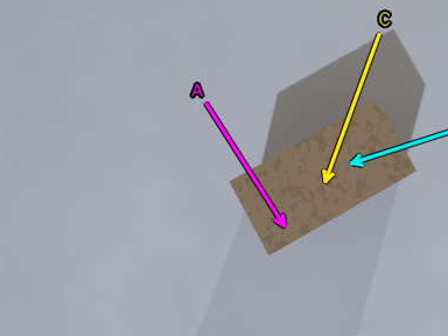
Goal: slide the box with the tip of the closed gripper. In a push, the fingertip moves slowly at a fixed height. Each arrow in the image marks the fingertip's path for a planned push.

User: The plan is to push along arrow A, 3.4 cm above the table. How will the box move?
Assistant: It slides, and turns counterclockwise by about 50° (seen from above).
